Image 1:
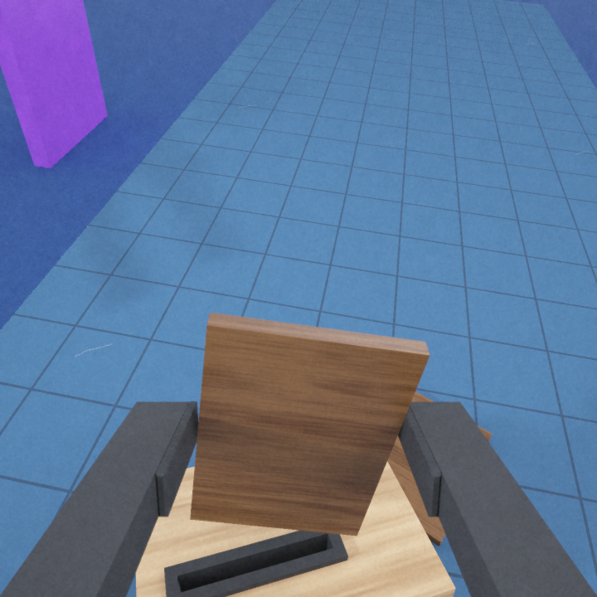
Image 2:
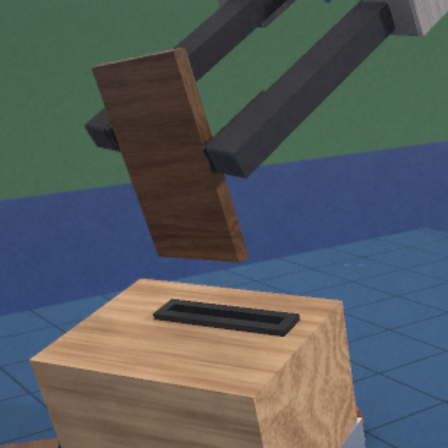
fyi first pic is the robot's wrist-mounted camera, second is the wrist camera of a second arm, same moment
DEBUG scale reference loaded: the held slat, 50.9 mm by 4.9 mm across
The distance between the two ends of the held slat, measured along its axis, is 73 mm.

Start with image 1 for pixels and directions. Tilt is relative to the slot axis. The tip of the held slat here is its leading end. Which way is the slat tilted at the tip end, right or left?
Left
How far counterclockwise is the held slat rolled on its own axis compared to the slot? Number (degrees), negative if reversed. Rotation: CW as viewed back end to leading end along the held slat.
-17
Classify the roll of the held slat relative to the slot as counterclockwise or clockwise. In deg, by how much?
17° clockwise
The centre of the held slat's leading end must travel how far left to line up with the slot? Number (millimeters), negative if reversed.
6
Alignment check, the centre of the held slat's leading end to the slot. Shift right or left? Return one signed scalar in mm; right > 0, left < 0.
-6
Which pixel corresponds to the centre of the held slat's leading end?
[275, 520]
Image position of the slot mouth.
[257, 561]
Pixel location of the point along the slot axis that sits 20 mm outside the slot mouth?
[254, 526]
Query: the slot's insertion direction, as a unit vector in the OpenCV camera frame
[-0.01, 0.83, 0.56]
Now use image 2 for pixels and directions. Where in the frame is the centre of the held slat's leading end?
[201, 257]
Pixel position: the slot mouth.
[224, 313]
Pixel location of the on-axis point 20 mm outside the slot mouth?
[214, 267]
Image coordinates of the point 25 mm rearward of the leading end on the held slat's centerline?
[180, 193]
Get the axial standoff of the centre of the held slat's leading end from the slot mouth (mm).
23
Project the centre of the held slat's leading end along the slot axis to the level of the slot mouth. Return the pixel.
[213, 310]
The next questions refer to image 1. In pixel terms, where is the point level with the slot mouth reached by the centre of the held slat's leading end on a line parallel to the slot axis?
[276, 561]
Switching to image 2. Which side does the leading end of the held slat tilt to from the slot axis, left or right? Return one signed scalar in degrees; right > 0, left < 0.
6
